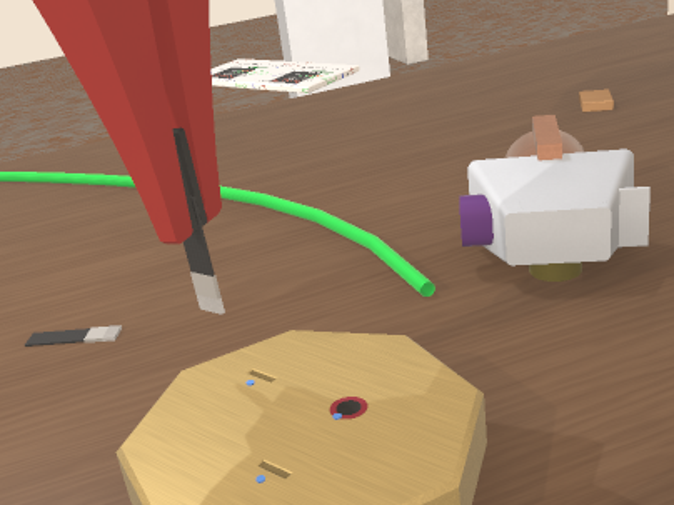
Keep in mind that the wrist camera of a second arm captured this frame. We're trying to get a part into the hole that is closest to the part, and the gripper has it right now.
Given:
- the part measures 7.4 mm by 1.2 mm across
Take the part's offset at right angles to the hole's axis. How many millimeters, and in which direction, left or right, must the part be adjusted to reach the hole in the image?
8.4 mm, right
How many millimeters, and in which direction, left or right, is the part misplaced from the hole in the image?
8.4 mm, left
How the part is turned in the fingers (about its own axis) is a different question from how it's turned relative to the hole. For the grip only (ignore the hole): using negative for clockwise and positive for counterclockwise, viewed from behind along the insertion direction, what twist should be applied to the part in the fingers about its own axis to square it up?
13°
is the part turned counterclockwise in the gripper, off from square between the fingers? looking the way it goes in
no
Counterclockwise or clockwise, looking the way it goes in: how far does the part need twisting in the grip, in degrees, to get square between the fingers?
counterclockwise, 13 degrees
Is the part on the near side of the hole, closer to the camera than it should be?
No
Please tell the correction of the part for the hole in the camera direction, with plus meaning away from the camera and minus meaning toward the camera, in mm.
-4.3 mm
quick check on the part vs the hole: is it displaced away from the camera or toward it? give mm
away from the camera, 4.3 mm
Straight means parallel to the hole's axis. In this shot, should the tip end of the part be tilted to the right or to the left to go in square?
It should be tilted to the left.
